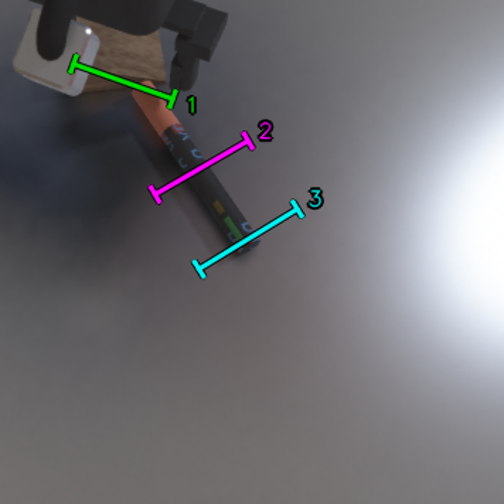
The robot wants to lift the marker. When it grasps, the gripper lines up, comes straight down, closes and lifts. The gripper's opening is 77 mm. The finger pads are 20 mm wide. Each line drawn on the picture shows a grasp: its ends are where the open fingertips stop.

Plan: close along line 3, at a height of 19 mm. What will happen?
The fingers miss it, and close on air.
